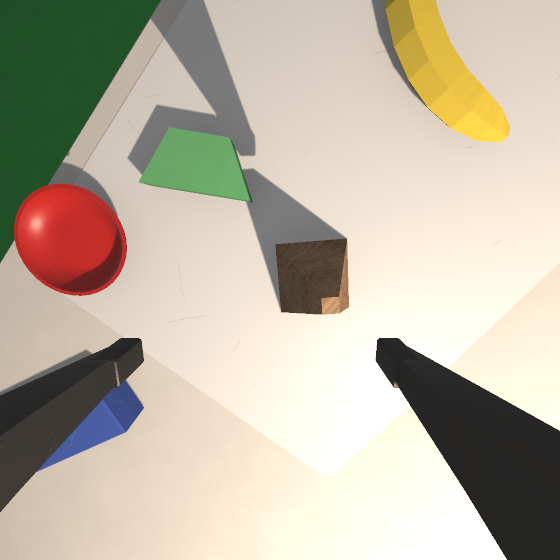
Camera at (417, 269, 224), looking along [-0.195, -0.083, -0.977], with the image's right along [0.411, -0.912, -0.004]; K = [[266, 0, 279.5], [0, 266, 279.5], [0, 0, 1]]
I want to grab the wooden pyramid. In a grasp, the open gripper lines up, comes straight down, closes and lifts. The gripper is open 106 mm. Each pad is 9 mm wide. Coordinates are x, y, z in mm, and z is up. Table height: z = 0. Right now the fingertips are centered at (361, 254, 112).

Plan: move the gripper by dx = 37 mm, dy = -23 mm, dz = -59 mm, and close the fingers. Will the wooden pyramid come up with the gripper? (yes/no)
yes
